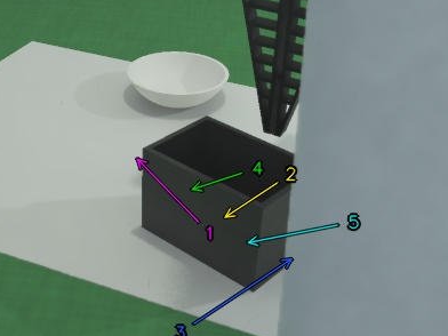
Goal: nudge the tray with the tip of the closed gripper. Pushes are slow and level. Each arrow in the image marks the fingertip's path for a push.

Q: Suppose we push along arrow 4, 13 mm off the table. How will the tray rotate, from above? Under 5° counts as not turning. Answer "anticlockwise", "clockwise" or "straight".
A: anticlockwise
